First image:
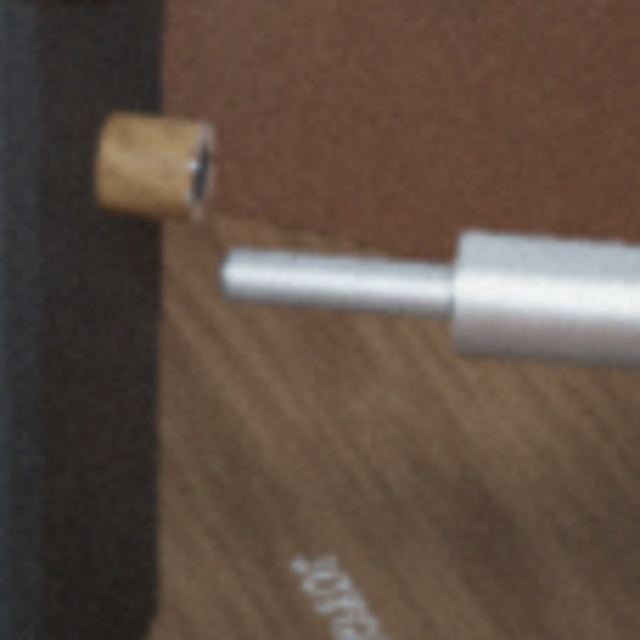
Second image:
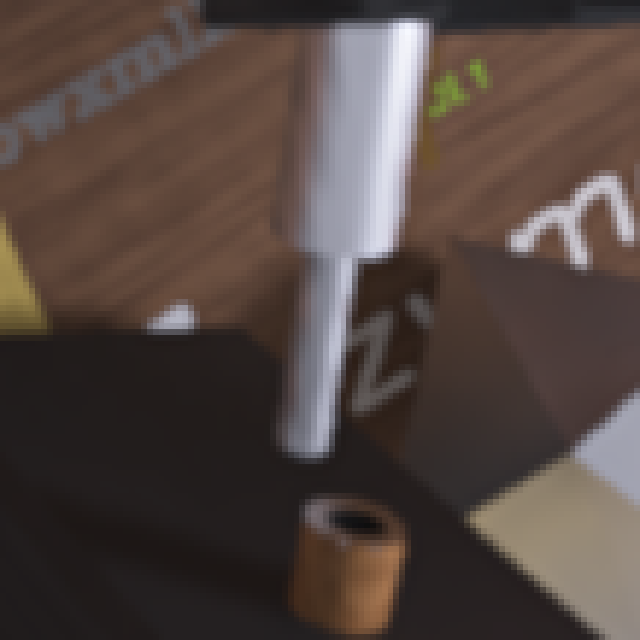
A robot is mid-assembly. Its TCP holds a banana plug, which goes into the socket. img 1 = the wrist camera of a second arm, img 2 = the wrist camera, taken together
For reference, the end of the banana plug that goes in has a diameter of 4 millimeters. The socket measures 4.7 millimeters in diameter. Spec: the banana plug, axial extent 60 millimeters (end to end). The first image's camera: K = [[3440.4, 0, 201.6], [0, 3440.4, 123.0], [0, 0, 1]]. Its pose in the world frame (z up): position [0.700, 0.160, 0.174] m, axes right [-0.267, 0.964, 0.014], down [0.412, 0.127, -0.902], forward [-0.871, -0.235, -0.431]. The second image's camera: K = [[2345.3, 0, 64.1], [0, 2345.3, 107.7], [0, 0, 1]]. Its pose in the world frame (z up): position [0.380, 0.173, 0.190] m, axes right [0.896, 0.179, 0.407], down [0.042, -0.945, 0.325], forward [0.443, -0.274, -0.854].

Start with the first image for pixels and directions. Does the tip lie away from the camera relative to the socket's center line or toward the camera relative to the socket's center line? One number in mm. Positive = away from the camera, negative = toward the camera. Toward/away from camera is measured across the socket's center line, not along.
4.2
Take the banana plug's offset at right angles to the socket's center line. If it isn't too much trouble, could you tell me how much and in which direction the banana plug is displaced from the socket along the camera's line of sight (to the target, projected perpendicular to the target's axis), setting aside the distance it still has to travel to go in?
4.2 mm away from the camera
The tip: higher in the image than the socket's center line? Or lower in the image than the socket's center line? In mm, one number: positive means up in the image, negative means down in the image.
-7.4
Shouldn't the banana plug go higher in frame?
Yes
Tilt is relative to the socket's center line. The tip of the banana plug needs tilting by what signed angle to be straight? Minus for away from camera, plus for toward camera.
-3°
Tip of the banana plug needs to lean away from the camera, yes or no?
Yes
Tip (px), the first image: (223, 275)
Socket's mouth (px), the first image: (201, 173)
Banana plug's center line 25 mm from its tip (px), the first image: (553, 302)
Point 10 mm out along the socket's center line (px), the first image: (332, 189)
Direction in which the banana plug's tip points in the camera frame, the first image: [-0.98, -0.08, 0.16]
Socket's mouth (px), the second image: (355, 522)
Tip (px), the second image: (299, 449)
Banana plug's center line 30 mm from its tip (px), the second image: (356, 81)
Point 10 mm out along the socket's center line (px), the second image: (381, 399)
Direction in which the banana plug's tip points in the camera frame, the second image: [-0.10, 0.94, 0.33]
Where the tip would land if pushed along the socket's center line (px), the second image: (295, 470)
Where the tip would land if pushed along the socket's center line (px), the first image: (200, 272)
